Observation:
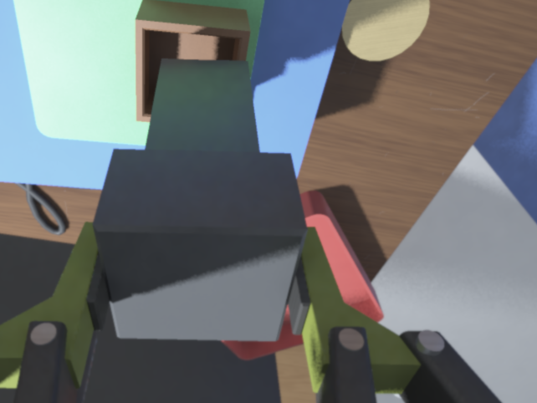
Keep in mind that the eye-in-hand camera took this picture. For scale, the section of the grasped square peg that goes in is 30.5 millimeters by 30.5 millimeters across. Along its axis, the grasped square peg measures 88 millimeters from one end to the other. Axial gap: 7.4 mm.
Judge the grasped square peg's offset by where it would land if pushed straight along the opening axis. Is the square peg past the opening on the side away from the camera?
Yes

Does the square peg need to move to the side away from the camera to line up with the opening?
No

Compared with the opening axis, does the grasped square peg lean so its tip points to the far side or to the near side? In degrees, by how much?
near side, 2°

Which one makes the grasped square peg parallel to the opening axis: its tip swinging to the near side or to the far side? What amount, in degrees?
far side, 2°

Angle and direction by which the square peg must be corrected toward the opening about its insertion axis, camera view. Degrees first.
4° clockwise

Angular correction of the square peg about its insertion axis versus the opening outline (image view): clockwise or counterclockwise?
clockwise

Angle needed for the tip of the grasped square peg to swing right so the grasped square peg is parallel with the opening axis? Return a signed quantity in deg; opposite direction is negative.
0

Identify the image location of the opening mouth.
(189, 79)

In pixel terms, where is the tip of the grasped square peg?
(203, 98)

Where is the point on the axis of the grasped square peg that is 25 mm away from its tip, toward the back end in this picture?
(203, 136)

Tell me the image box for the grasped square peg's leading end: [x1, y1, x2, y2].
[161, 58, 247, 133]

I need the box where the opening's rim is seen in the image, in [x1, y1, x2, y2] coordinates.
[144, 30, 239, 122]

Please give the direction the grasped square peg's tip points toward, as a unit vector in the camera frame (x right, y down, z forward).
[0.01, -0.69, 0.73]

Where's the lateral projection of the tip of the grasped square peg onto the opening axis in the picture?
(188, 88)

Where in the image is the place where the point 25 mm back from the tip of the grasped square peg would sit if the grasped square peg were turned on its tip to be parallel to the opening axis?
(203, 134)

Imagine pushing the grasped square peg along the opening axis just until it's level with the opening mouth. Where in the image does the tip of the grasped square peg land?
(204, 89)

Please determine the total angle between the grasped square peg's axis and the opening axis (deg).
2°
